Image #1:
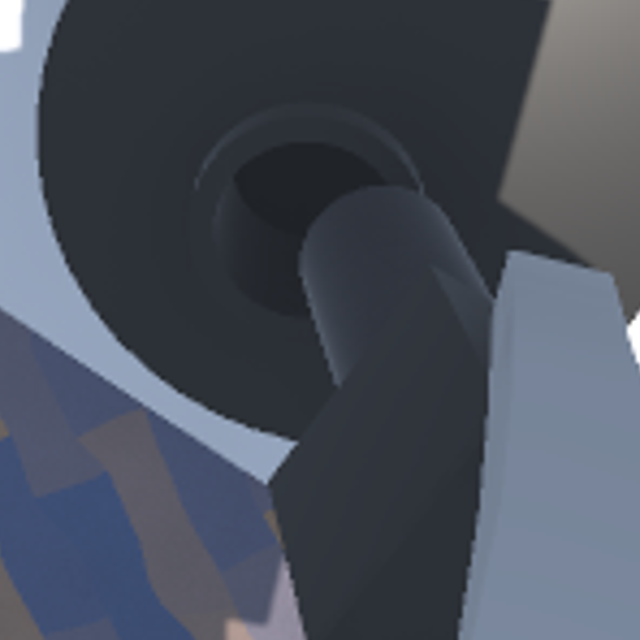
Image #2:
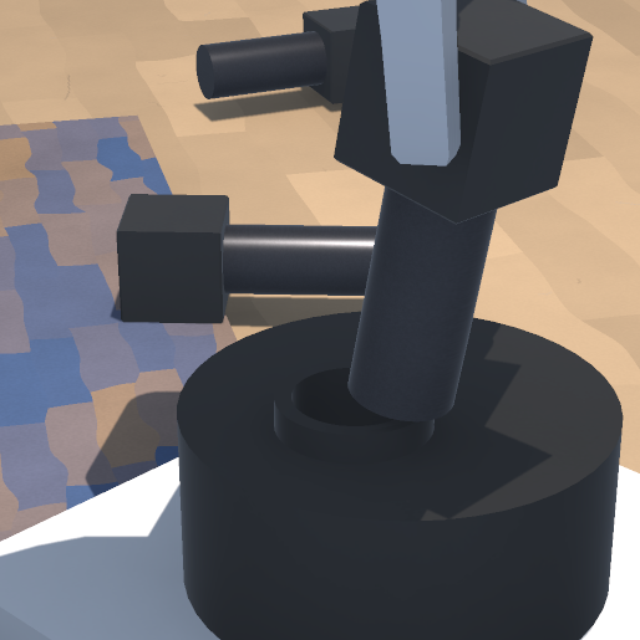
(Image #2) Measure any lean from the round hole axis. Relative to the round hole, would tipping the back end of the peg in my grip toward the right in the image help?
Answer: No
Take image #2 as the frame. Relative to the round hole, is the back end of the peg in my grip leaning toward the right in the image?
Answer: Yes
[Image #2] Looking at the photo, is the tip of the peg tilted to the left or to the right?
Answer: To the left.
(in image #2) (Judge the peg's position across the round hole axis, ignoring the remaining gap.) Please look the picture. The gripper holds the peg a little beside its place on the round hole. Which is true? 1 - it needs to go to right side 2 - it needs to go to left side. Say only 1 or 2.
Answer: 2
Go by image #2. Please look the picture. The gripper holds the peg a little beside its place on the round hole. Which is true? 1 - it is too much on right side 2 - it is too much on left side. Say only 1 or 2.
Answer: 1
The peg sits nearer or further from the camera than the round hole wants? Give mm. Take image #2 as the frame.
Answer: Nearer, 3.0 mm.
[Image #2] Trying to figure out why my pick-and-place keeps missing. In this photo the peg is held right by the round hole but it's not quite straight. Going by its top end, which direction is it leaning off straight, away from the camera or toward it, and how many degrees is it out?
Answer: Toward the camera, 4°
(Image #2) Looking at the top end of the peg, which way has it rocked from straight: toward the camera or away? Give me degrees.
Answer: Toward the camera, 4°
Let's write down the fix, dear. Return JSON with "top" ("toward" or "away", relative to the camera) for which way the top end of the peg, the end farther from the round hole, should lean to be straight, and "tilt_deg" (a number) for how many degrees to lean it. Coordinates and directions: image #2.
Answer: {"top": "away", "tilt_deg": 4}
